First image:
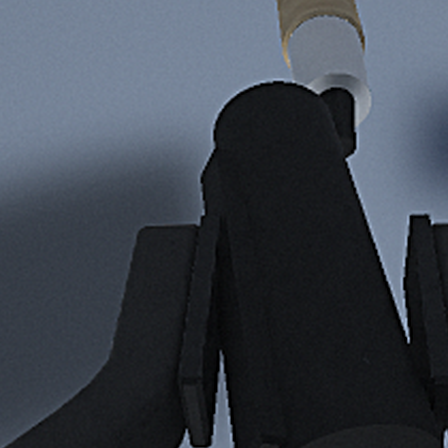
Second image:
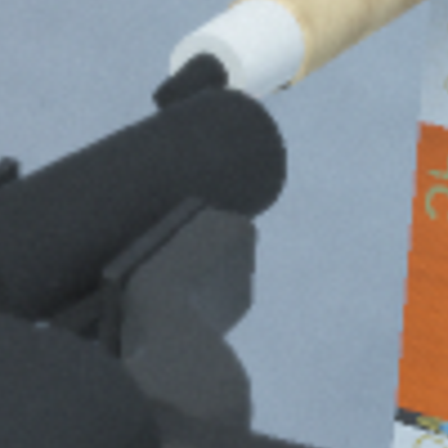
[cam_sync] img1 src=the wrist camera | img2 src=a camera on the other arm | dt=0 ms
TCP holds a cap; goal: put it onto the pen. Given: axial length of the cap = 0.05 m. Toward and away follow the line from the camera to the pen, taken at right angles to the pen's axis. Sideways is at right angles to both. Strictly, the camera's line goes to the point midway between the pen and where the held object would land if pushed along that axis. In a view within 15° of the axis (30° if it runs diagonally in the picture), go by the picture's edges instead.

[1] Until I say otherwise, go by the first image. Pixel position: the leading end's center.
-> [273, 131]

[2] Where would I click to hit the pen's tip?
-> [343, 148]

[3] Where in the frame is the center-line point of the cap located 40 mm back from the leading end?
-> [334, 384]

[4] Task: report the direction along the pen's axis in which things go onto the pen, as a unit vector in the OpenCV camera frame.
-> [-0.08, -0.67, 0.74]

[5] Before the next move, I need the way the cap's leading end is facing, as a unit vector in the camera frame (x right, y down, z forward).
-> [-0.17, -0.66, 0.73]

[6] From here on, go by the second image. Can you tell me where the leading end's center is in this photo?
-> [230, 152]

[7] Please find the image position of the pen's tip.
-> [166, 99]

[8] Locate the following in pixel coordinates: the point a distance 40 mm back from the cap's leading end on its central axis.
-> [12, 269]

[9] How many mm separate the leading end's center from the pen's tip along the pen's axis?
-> 0.8 mm

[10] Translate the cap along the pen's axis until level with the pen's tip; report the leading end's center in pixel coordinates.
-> [234, 149]

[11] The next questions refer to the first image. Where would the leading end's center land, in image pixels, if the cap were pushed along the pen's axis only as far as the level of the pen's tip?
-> [272, 127]

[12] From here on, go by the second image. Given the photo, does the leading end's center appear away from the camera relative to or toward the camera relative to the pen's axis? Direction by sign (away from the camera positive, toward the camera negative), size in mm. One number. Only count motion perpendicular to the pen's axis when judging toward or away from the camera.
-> -4.5

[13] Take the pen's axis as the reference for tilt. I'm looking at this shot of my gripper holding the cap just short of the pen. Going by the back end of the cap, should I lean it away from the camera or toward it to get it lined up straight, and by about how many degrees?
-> Toward the camera, 4°

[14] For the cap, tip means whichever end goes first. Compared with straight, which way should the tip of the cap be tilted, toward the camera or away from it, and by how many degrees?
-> Away from the camera, 4°

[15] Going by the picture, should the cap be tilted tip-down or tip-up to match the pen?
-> tip-up
